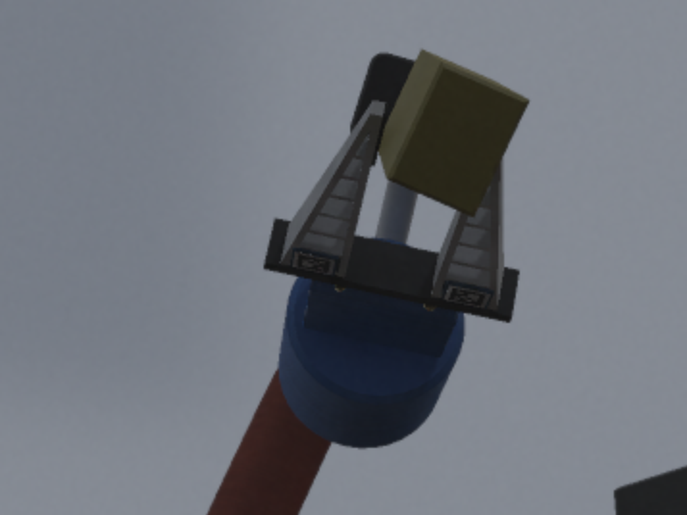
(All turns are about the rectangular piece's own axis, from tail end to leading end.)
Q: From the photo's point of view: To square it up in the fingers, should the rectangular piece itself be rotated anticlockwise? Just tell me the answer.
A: Yes
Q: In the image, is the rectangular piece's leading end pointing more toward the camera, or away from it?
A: Toward
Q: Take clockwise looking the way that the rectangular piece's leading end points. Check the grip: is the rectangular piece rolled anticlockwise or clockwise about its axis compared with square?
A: Anticlockwise
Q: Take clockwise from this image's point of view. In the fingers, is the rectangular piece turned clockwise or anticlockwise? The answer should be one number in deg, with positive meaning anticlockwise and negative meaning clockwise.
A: -13
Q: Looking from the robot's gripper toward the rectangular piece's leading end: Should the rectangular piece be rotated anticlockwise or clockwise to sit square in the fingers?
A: Clockwise
